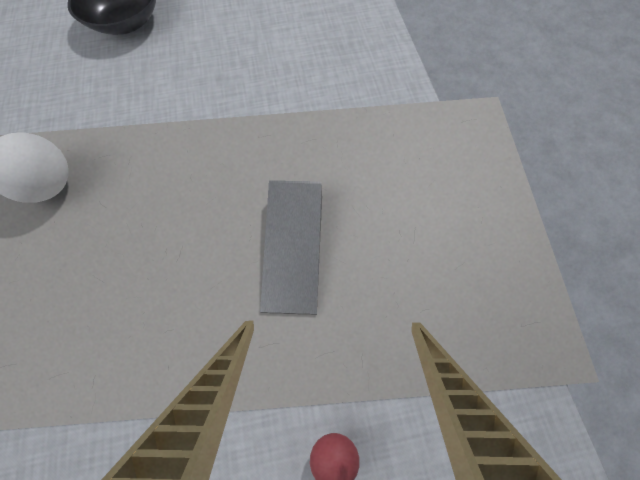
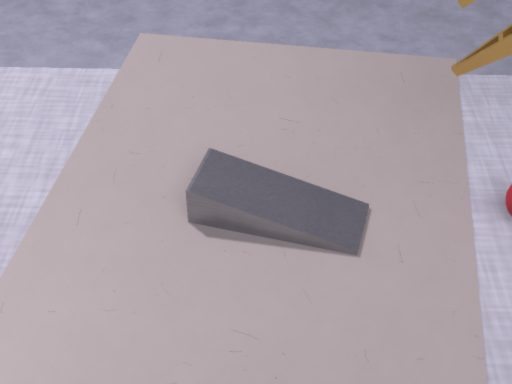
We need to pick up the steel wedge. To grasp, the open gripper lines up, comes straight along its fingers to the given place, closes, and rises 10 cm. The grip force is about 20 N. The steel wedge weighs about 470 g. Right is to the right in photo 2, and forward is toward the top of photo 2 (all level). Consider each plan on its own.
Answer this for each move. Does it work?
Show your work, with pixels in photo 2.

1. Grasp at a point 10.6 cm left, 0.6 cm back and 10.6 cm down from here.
Open fingertips: (235, 236) and (264, 162)
Their height above the table: 1.0 cm
Way in: clear.
The fingers overlap it by 1.0 cm from their tips.
Width at the pads: 4.2 cm
Once gripped, the pads press on it head-on.
Weight: about 470 g
Center of mass: (258, 200)
The pads can hold that.
Answer: Yes

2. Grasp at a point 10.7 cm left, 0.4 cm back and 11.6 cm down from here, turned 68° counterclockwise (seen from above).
Open fingertips: (206, 186) and (296, 231)
Their height above the table: 0.0 cm
Way in: a finger hits the steel wedge at (308, 208).
Answer: No

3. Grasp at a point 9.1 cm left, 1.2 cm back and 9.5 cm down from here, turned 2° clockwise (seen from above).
Open fingertips: (260, 230) and (290, 156)
Their height above the table: 2.1 cm
Way in: clear.
Between the pads: nothing. They close 0.6 cm short of it.
Answer: No

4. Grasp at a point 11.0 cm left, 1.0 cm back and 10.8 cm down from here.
Open fingertips: (229, 244) and (258, 170)
Their height above the table: 0.8 cm
Way in: clear.
The fingers overlap it by 1.4 cm from their tips.
Width at the pads: 4.2 cm
Once gripped, the pads press on it head-on.
Weight: about 470 g
Center of mass: (258, 200)
The pads can hold that.
Answer: Yes

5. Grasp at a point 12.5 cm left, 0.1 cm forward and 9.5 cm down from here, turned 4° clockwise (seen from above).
Open fingertips: (197, 213) and (237, 143)
Their height above the table: 2.1 cm
Way in: clear.
The fingers overlap it by 0.4 cm from their tips.
Width at the pads: 4.2 cm
Once gripped, the pads press on it head-on.
Weight: about 470 g
Center of mass: (258, 200)
The pads can hold that.
Answer: Yes
